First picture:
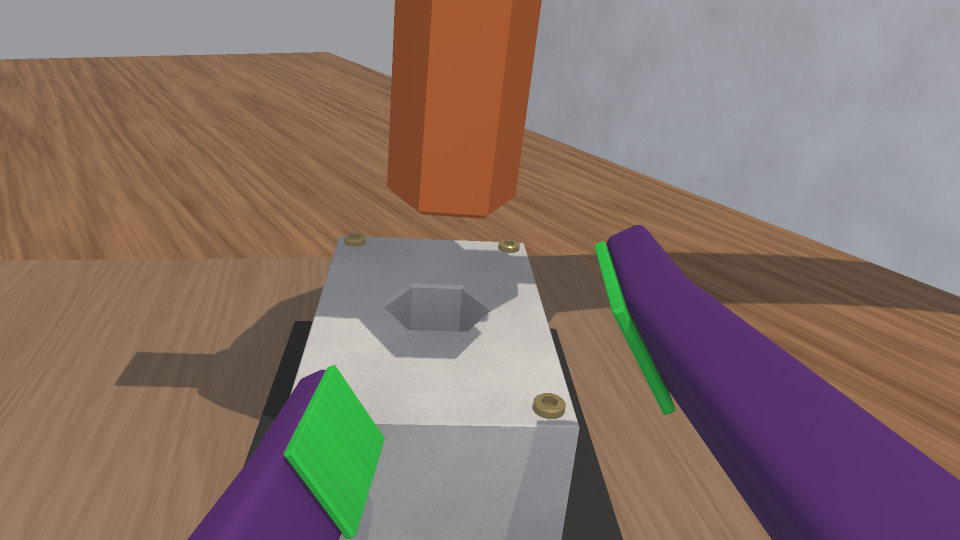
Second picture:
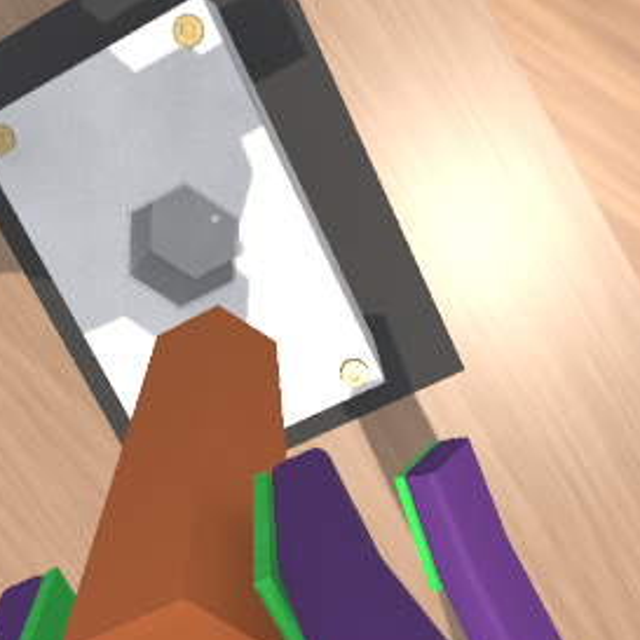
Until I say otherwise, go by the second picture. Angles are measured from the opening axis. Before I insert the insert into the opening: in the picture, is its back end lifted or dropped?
Dropped
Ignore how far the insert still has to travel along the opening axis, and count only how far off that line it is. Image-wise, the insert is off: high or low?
Low
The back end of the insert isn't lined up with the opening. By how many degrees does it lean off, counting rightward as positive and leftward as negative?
+3°
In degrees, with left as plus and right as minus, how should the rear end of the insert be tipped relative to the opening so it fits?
+3°
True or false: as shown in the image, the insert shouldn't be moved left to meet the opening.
False
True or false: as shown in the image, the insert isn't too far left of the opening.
True
